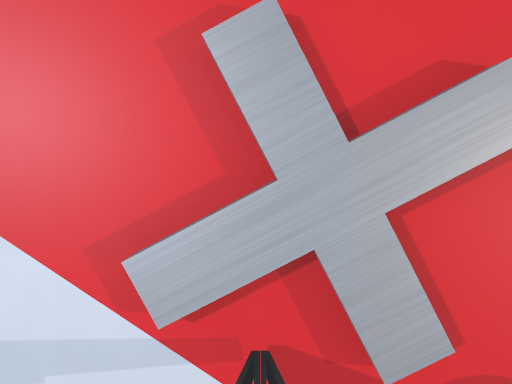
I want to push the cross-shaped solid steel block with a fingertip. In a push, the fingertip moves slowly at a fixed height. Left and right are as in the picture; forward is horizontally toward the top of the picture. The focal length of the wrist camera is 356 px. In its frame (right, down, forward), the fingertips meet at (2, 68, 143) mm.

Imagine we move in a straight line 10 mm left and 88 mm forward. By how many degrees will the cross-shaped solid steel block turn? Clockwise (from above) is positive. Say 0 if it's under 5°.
36

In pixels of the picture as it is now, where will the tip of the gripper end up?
(235, 138)

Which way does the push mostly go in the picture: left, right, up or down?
up

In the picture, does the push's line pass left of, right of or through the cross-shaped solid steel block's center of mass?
Left of it
